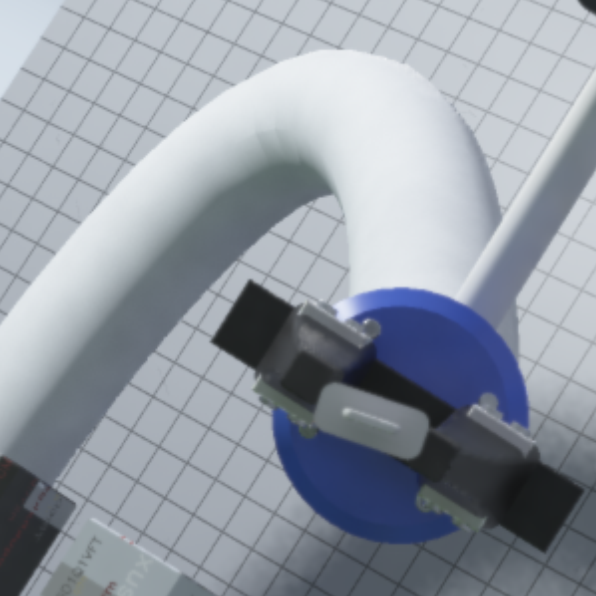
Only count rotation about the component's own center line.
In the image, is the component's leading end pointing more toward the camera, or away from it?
Toward
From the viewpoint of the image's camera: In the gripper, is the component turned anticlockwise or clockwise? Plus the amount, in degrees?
Anticlockwise, 13°
